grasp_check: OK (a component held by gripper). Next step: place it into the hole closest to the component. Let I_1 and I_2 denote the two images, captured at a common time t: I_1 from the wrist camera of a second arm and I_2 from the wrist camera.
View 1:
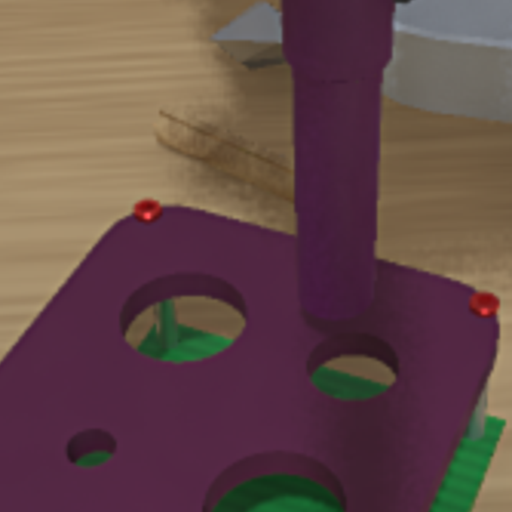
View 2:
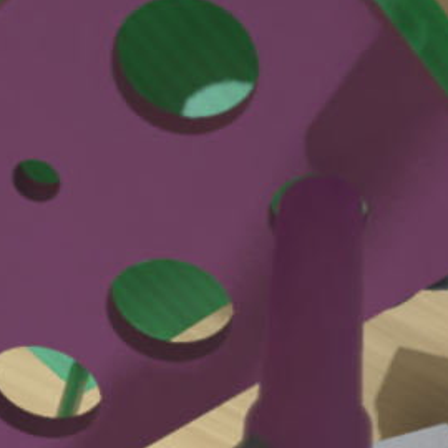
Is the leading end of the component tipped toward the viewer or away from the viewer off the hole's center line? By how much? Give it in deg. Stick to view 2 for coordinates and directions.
1° toward
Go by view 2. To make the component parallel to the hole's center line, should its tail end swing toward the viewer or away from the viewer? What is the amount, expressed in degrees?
1° toward
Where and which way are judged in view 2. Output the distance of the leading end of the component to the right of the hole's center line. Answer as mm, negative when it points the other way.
+0.5
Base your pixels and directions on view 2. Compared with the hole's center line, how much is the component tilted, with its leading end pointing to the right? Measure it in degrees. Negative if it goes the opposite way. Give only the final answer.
-1
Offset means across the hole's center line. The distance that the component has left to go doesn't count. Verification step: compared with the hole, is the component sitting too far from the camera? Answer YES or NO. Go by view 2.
NO
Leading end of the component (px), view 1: (335, 292)
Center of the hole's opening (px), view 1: (353, 365)
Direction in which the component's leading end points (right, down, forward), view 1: [-0.07, 0.66, 0.75]
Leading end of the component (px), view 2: (320, 212)
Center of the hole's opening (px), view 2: (317, 217)
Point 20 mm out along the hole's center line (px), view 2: (310, 281)
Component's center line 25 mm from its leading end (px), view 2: (315, 302)
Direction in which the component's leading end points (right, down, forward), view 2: [0.08, -0.67, 0.73]
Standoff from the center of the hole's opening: 11.8 mm
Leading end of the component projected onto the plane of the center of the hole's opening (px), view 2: (324, 176)
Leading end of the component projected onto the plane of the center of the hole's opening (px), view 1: (336, 335)
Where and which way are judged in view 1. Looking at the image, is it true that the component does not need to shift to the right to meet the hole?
No
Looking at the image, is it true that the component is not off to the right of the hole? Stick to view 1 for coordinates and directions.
Yes
